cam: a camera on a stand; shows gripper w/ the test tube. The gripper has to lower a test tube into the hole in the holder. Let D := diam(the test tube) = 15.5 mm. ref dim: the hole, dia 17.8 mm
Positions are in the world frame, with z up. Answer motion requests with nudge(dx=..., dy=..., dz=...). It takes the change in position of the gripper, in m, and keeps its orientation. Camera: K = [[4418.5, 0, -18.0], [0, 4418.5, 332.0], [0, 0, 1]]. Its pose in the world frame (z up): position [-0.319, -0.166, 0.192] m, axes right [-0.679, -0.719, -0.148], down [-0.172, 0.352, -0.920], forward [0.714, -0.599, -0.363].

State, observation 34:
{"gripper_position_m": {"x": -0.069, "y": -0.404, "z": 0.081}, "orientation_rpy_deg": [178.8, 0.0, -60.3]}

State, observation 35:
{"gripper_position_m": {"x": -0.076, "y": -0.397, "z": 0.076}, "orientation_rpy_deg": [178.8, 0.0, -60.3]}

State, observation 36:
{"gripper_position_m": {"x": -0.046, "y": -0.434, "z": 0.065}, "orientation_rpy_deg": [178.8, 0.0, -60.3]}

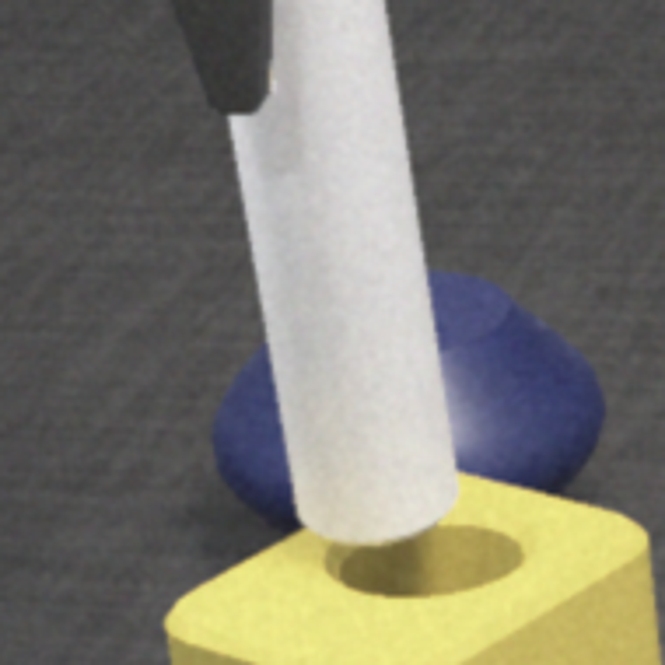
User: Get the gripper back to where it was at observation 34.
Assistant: nudge(dx=-0.023, dy=0.030, dz=0.016)
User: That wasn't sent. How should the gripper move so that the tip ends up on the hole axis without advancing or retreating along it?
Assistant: nudge(dx=-0.005, dy=-0.001, dz=0.000)
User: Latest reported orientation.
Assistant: [178.8, 0.0, -60.3]
